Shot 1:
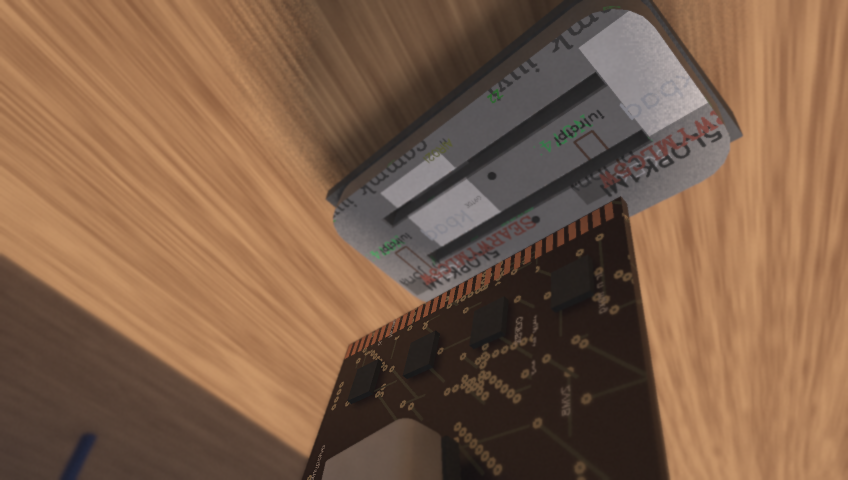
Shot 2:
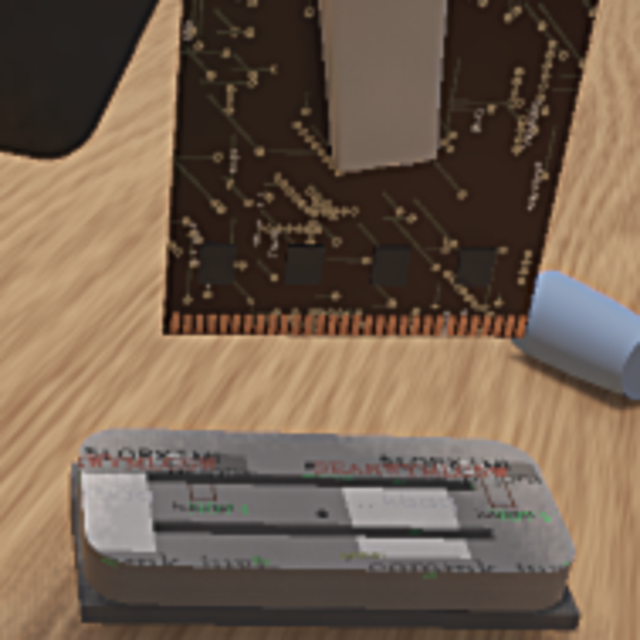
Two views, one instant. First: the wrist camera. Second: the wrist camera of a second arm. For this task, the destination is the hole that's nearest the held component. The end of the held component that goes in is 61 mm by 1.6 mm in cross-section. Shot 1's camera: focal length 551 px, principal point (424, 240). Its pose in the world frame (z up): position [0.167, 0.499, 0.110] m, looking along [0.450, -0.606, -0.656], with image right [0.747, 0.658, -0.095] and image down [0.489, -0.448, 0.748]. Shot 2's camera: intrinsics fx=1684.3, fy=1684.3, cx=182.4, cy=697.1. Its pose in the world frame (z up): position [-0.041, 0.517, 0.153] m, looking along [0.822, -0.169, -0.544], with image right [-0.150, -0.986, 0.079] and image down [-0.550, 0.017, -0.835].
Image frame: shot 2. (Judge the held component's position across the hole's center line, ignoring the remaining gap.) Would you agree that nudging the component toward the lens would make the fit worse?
Yes

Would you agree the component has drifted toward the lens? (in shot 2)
Yes

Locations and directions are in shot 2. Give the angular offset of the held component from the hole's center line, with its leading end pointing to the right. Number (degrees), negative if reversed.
1

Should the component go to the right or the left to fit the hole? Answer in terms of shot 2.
It should go to the right.

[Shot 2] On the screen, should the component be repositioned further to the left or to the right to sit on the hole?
It should be repositioned further to the right.

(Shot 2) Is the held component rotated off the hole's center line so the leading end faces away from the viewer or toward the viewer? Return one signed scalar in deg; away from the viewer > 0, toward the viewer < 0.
2

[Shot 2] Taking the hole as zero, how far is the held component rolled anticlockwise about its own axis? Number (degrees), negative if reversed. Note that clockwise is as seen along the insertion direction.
0
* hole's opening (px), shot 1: (478, 161)
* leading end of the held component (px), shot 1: (463, 285)
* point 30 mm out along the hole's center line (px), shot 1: (459, 254)
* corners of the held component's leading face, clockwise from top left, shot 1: (352, 342), (614, 198), (620, 205), (358, 346)
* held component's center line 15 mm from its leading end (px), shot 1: (450, 356)
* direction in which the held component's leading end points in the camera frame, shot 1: [0.18, -0.65, 0.74]
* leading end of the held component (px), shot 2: (344, 334)
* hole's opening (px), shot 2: (326, 530)
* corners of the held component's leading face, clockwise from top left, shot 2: (167, 330), (516, 333), (518, 338), (168, 335)
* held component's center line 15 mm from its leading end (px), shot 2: (356, 251)
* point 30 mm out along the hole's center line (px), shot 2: (352, 384)
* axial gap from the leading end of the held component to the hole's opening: 39.5 mm
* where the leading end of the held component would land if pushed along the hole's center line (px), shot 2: (311, 530)
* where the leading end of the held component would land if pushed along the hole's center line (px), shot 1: (487, 154)

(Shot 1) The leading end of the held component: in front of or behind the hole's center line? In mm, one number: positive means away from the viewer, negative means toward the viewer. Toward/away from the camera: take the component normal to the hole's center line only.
-2.3
